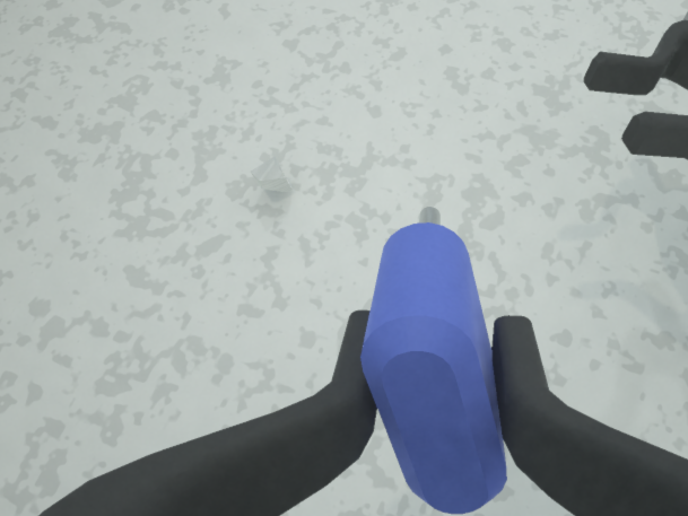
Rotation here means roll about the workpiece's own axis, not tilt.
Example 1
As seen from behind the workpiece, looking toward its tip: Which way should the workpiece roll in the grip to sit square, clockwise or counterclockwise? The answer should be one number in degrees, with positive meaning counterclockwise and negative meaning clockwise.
-14.7

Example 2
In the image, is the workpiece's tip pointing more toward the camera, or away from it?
away

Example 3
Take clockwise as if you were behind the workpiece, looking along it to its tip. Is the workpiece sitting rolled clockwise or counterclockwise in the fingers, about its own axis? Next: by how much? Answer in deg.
counterclockwise, 14.7°

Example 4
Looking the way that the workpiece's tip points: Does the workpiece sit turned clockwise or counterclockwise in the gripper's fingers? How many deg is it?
counterclockwise, 14.7°
